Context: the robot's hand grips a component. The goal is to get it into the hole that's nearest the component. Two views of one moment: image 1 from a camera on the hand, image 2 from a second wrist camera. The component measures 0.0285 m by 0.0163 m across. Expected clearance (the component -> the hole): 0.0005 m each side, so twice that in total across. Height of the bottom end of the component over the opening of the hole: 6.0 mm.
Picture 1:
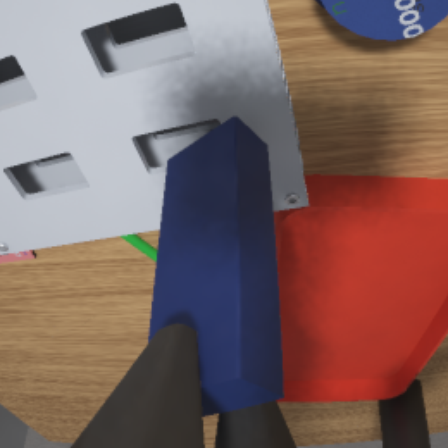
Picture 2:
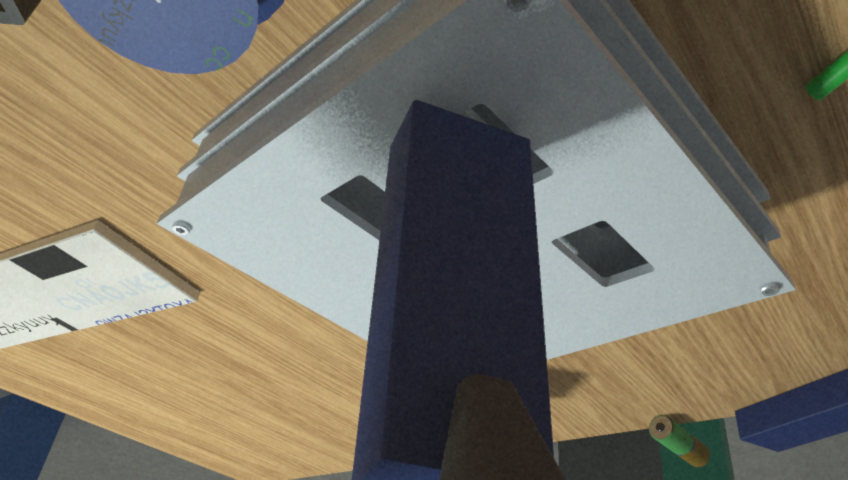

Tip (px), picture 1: (216, 153)
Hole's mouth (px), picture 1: (181, 148)
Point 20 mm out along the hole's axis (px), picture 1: (176, 190)
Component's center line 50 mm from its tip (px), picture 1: (214, 292)
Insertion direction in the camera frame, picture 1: [0.07, -0.74, 0.67]
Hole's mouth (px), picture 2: (492, 154)
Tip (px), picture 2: (459, 144)
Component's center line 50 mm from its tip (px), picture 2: (455, 334)
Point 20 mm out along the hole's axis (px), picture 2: (488, 219)
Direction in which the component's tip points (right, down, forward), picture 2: [0.05, -0.78, 0.62]
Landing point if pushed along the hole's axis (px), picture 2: (461, 126)
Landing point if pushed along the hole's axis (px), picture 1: (217, 141)

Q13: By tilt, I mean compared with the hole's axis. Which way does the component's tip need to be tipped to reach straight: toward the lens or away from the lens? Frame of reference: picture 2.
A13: Toward the lens, by 3°.

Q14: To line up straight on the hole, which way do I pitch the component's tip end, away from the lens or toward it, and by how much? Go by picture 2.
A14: Toward the lens, 3°

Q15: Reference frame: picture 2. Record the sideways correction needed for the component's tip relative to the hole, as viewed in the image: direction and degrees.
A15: Right, 3°

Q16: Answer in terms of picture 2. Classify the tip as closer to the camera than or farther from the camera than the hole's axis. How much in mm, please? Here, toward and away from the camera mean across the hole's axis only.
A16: Closer, 9 mm

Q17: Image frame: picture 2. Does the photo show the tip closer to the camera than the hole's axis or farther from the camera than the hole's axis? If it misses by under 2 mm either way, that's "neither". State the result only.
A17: Closer

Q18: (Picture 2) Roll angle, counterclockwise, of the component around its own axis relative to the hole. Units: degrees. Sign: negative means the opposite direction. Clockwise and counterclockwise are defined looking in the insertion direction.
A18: 26

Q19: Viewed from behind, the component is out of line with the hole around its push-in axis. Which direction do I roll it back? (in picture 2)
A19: Clockwise

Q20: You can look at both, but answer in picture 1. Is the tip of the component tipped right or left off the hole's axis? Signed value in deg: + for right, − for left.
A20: -1

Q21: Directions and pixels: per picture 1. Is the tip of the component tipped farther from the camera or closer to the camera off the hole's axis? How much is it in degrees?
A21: Closer, 3 degrees

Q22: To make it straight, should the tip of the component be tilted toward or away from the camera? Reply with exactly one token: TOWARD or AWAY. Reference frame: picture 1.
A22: AWAY
